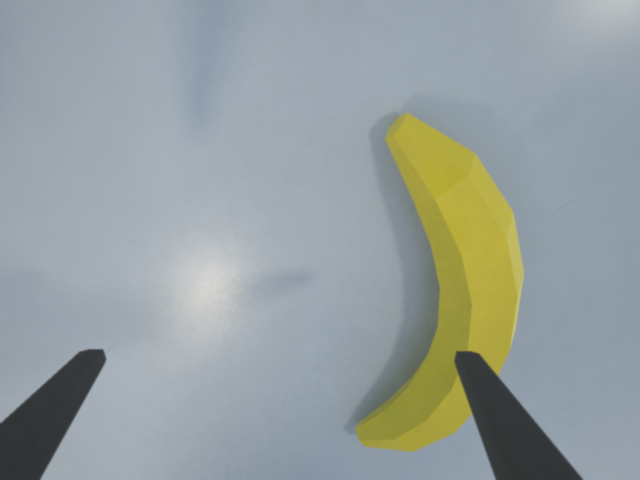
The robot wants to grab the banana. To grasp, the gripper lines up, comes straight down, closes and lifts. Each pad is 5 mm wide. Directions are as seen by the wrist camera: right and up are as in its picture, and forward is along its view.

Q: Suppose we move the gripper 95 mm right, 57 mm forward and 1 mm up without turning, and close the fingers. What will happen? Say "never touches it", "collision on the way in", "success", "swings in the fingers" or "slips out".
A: success

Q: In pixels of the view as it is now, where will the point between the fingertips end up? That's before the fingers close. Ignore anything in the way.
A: (526, 316)
